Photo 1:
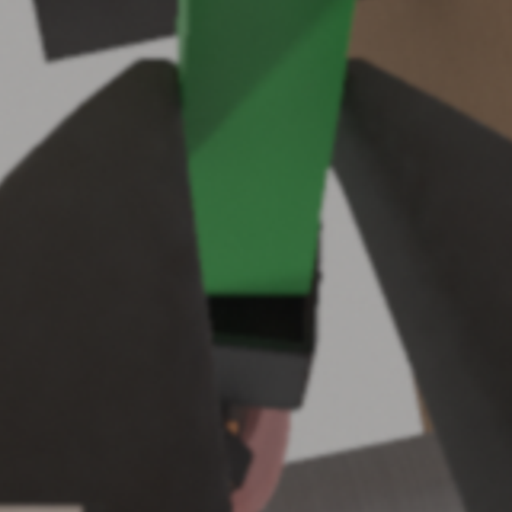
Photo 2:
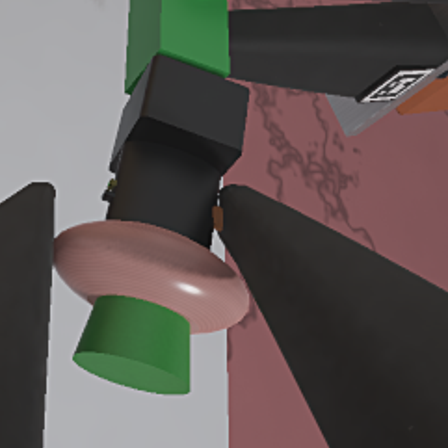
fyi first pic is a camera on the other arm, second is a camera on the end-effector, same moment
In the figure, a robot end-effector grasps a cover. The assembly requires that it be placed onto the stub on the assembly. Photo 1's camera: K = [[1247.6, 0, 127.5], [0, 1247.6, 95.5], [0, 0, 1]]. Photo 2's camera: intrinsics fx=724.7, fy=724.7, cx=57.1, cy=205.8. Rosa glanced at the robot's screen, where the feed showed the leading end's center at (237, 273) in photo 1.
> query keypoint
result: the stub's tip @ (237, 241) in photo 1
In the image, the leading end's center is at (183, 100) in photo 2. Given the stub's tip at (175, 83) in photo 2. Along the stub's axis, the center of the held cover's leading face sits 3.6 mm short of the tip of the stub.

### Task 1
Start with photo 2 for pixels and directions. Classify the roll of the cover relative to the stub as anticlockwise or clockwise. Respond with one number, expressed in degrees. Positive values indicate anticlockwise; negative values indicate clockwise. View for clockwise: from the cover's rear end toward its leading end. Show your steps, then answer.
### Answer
Across its leading end, its midline runs from (137, 83) to (229, 117)
Matched to the stub, that would run from (139, 79) to (226, 121)
So it's rolled about 8° anticlockwise
Answer: +8
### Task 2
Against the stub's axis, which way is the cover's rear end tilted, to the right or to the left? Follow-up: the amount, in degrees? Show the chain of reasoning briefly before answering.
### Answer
Leading end at (183, 100)
50 mm back along its center line: (139, 332)
If it were straight, that would be at (182, 344)
The difference has a component of 42.4 px to the left
At about 6.21 px/mm, that's 42.4 / 6.21 = 6.8 mm
Its rear end leans asin(6.8 / 50) = 8° that way, so its leading end points to the right
Answer: 8° left
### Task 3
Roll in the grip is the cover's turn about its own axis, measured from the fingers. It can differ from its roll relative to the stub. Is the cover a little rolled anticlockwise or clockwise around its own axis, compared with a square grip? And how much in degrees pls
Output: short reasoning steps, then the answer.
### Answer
Across its leading end, its midline runs from (137, 83) to (229, 117)
Square in the fingers, that would run from (134, 92) to (233, 109)
So it's rolled about 15° clockwise
Answer: 15° clockwise
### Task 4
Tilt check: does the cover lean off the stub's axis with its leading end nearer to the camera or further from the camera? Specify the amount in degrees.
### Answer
4° further
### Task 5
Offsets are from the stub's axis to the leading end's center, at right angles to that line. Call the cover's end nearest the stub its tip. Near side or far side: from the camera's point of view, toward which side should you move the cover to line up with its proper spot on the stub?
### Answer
Near side
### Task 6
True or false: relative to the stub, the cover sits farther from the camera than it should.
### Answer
True
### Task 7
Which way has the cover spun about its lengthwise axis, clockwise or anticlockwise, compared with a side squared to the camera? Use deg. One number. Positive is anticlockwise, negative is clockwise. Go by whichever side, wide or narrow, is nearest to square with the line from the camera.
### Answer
-16
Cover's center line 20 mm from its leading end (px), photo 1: (228, 349)
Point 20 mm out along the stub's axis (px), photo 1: (228, 341)
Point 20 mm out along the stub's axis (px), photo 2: (174, 168)
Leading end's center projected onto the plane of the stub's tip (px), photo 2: (183, 86)
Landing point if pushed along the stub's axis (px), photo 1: (239, 253)
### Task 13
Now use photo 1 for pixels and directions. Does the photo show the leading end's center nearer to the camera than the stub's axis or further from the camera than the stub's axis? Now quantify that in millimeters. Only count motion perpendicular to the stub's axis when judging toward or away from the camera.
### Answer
1.8 mm nearer
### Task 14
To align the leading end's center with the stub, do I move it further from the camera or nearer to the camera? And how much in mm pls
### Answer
1.8 mm further
